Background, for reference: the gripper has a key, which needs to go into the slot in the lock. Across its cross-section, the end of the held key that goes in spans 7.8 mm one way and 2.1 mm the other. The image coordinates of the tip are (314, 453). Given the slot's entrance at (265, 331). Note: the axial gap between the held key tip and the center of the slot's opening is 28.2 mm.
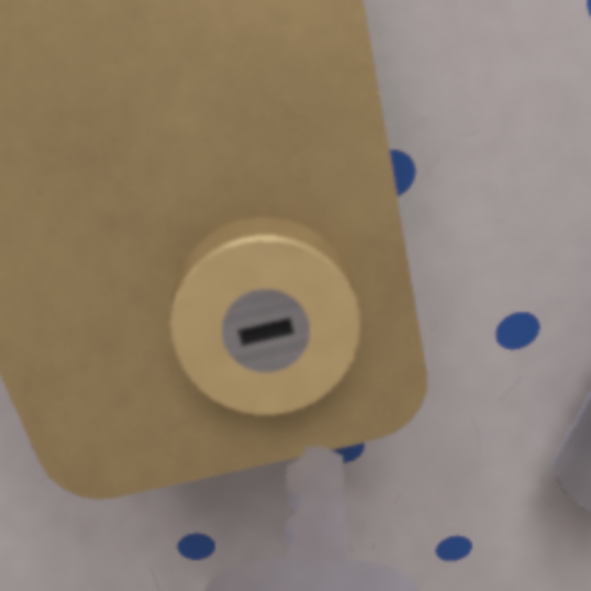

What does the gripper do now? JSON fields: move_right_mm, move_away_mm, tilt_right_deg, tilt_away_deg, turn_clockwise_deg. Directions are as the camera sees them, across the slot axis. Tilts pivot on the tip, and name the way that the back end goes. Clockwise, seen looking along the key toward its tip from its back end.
{"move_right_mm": -5.6, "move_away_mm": -5.4, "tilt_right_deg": 3, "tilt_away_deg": 6, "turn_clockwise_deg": -13}
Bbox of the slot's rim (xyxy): [236, 316, 294, 346]
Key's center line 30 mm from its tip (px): (312, 563)
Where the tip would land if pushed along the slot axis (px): (304, 360)
